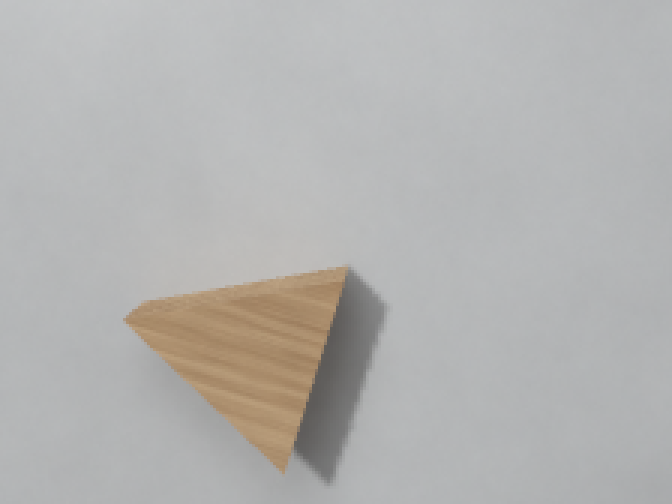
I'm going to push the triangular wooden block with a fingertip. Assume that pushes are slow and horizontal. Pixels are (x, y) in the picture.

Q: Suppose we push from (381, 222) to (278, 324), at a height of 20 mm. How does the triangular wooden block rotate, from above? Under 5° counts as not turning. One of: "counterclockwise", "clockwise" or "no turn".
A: clockwise
